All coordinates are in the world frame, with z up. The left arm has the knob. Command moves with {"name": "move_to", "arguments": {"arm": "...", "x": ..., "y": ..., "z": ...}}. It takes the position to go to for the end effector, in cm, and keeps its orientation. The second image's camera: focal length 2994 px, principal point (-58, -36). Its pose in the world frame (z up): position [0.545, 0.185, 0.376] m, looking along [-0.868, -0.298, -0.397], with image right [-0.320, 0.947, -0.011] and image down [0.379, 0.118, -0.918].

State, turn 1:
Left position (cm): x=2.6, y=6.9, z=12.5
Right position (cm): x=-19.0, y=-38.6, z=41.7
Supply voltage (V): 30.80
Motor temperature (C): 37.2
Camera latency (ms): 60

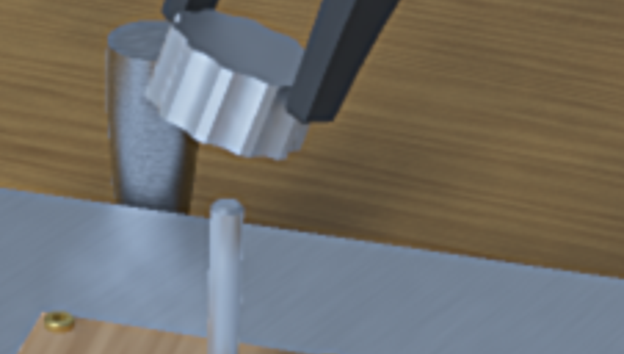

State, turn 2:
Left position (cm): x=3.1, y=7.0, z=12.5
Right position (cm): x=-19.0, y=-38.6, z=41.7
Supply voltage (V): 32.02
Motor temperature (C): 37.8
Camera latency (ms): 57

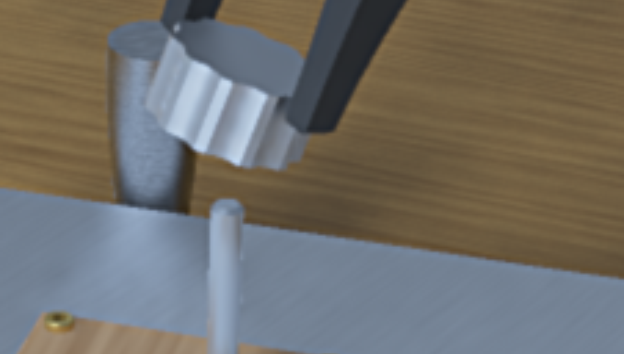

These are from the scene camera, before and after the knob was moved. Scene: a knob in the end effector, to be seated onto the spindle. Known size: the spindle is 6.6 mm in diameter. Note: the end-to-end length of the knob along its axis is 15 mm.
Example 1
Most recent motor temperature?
37.8 C
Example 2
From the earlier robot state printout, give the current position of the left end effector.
x=3.1, y=7.0, z=12.5
